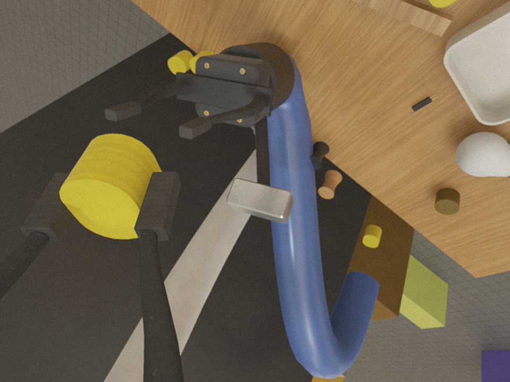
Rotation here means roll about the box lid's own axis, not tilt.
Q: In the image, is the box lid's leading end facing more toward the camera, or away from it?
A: Away
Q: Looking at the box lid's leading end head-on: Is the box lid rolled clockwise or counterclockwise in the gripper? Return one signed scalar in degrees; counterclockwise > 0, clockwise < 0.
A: -7
